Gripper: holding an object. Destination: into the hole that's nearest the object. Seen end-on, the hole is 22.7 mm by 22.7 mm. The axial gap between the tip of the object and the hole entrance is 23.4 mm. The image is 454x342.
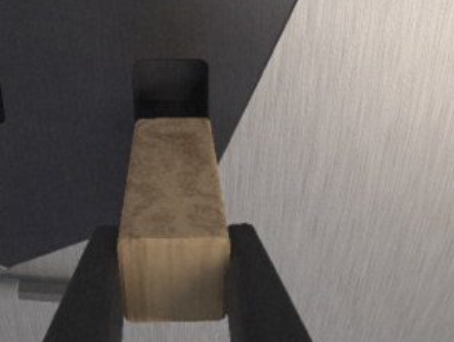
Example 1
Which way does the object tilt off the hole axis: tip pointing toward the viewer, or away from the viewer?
Away
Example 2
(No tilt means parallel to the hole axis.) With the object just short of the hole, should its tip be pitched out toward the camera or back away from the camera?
Out toward the camera
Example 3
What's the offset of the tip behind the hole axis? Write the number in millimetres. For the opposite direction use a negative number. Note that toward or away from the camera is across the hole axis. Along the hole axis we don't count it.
+7.1
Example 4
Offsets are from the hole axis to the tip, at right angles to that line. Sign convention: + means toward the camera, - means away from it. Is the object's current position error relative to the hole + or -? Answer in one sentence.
The error is -.
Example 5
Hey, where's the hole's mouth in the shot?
[171, 95]
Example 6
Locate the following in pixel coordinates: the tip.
[173, 151]
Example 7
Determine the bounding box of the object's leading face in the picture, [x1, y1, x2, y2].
[138, 119, 206, 181]
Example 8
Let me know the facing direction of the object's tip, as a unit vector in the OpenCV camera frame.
[-0.02, -0.47, 0.88]
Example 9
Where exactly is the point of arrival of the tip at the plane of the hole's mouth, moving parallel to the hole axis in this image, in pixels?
[173, 116]
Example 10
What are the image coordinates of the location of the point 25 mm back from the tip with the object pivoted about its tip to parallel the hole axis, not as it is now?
[173, 199]
